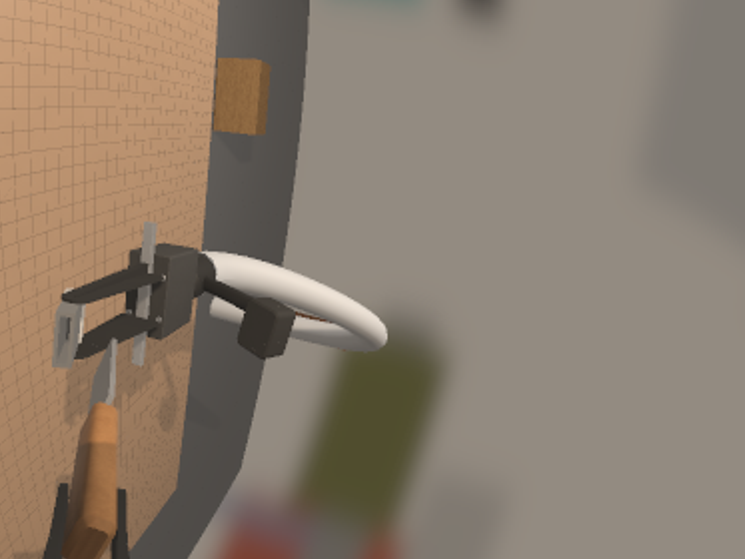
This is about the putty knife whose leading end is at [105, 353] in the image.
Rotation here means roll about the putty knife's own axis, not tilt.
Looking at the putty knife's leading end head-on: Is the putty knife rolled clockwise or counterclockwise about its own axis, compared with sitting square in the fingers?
Counterclockwise

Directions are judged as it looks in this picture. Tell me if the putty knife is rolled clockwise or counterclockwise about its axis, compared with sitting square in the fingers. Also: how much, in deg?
Clockwise, 19 deg

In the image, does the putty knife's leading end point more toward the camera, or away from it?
Away

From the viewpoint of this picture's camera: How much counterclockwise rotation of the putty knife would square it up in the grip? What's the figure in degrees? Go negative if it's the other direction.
19

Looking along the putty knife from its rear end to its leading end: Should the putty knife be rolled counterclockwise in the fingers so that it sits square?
Yes
